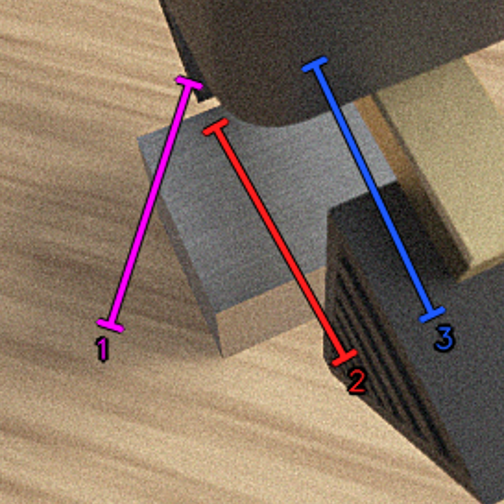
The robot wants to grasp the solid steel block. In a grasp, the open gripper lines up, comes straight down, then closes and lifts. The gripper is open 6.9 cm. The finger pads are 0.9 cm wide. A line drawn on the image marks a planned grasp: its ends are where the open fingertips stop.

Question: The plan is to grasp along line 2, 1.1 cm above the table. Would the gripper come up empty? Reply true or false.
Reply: false
